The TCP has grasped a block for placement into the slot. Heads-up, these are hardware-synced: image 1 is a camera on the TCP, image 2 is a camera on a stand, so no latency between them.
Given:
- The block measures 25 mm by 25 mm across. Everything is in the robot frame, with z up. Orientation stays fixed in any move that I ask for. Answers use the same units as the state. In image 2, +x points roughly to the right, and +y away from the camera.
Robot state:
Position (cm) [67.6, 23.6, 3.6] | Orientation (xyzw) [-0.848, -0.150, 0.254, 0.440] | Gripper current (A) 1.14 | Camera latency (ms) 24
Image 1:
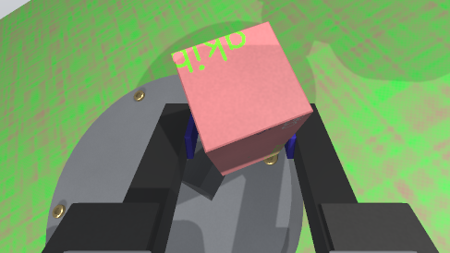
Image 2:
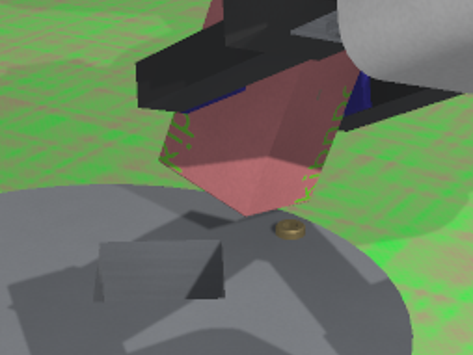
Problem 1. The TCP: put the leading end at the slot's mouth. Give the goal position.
[65.9, 22.0, 2.3]
